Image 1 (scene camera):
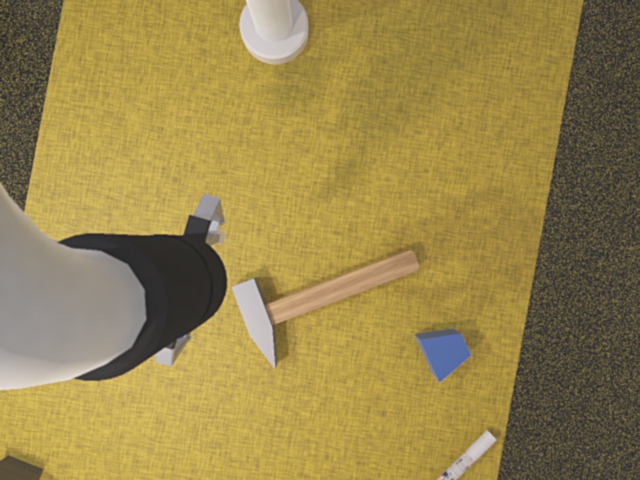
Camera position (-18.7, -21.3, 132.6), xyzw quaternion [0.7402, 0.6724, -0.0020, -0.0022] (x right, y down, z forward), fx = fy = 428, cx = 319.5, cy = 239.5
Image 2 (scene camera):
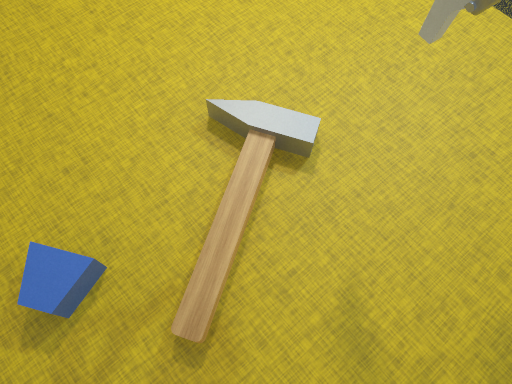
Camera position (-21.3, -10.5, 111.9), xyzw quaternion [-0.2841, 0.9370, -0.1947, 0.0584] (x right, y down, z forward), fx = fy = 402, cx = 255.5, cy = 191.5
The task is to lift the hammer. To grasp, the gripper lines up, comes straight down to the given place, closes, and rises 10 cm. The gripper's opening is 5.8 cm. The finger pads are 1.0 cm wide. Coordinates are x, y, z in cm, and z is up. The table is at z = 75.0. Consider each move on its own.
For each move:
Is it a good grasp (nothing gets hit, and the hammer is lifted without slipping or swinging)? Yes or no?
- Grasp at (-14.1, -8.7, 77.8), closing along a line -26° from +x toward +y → No
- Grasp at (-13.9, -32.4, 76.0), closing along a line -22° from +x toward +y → No
